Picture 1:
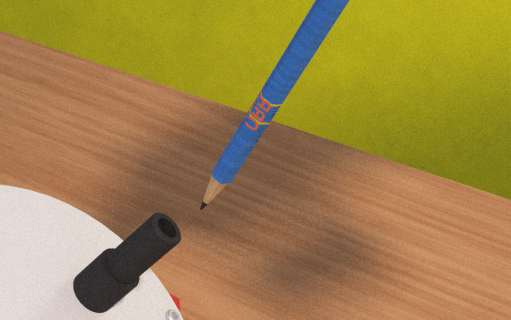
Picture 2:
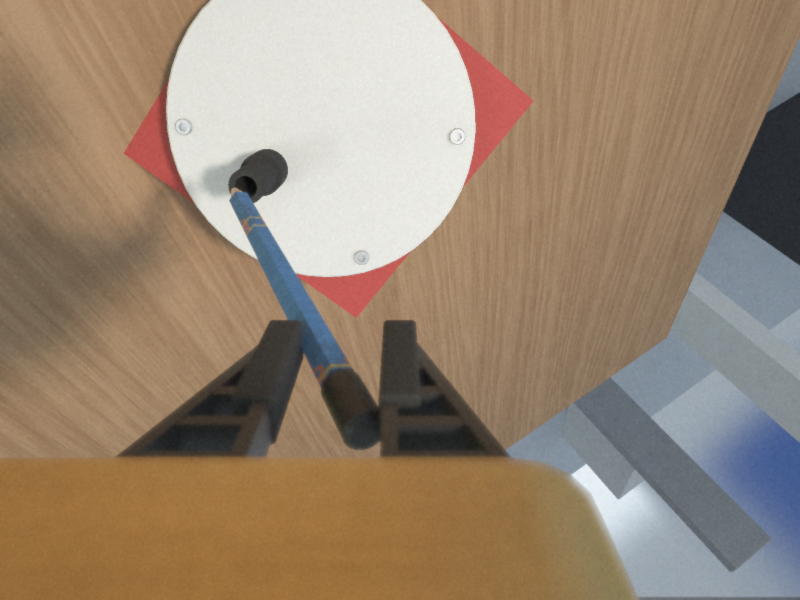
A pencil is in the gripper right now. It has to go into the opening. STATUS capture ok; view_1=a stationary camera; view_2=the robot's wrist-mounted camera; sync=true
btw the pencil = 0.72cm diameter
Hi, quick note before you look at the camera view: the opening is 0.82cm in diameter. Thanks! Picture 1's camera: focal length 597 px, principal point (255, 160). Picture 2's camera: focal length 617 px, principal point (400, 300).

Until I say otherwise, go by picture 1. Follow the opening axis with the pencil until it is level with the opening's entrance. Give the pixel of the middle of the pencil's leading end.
(172, 233)
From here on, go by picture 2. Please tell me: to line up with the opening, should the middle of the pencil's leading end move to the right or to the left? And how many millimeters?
right, 0.9 mm
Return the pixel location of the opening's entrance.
(245, 187)
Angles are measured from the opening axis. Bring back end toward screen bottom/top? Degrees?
Toward screen top, 5°
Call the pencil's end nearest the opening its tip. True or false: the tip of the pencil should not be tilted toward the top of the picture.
True
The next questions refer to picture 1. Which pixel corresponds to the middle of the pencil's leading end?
(201, 209)
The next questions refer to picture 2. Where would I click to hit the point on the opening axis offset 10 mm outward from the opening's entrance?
(239, 192)
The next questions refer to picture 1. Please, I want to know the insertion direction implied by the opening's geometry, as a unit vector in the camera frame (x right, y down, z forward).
[-0.71, 0.61, 0.35]
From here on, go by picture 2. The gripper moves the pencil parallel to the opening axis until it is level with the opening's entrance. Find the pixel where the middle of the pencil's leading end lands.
(242, 180)
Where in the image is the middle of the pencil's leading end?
(232, 187)
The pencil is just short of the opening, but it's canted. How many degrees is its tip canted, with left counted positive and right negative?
+22°
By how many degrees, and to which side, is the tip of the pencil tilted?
22° to the left
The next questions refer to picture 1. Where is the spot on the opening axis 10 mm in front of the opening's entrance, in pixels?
(186, 210)
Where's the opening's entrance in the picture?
(167, 227)
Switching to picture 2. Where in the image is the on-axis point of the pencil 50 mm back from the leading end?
(258, 234)
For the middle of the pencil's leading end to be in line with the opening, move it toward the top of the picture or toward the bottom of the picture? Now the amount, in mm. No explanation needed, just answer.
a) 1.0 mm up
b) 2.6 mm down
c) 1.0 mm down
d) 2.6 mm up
b
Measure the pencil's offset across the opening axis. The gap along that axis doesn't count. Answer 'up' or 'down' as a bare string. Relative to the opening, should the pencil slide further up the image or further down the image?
down
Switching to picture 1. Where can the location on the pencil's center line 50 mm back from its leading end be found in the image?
(268, 101)
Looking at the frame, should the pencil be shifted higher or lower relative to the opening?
Higher
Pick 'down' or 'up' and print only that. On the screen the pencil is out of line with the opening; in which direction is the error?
down
